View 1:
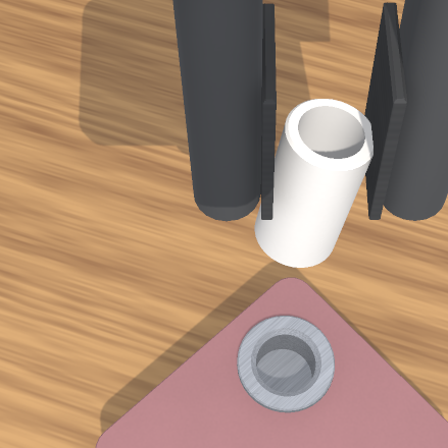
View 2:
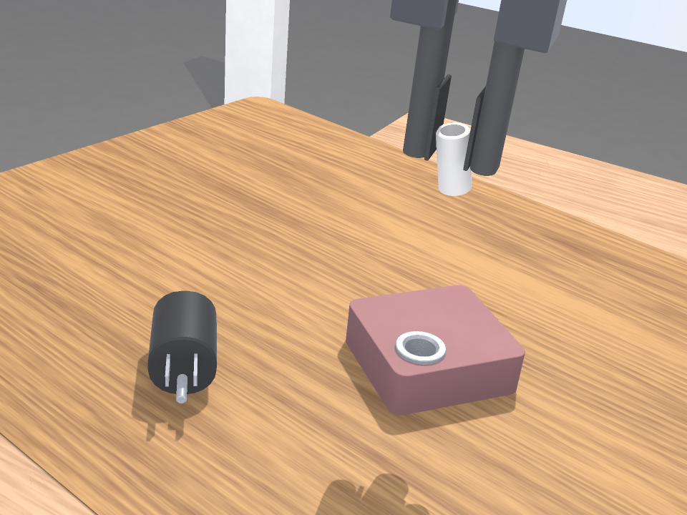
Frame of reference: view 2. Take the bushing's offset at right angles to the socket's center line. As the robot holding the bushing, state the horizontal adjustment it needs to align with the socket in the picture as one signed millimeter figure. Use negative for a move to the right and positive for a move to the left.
+4.0 mm
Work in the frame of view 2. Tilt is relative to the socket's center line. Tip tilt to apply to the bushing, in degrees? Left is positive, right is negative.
+10°
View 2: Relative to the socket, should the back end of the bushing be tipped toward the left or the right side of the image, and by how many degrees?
Toward the right side, 10 degrees
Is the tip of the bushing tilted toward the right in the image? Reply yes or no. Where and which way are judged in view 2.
yes
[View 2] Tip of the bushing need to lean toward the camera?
Yes
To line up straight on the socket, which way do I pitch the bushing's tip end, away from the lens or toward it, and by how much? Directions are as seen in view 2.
Toward the lens, 7°
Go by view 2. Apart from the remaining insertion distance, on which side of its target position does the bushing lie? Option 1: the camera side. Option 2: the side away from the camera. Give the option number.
2
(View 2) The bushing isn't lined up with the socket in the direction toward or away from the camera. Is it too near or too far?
Too far
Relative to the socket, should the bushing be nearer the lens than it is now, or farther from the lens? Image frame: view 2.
Nearer
